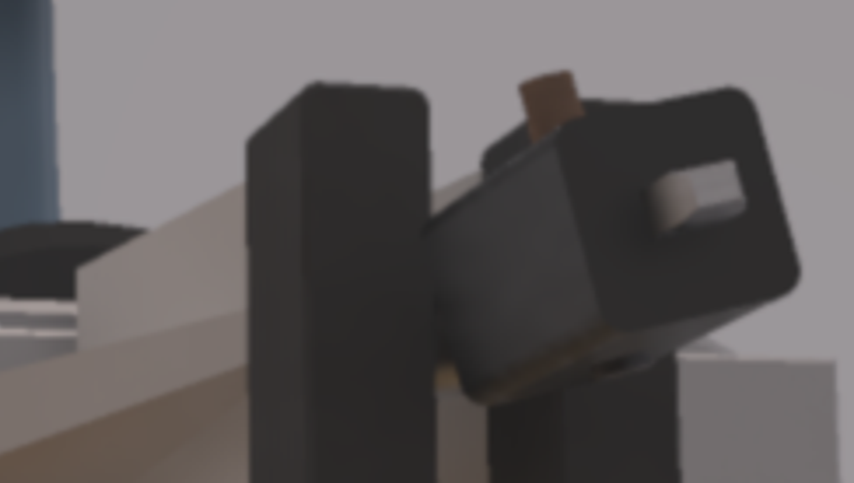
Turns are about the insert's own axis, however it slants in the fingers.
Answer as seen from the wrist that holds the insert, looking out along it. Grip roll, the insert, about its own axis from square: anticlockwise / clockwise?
Clockwise
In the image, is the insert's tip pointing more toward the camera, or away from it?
Toward
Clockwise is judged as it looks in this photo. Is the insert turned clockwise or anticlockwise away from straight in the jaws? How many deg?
Anticlockwise, 14°
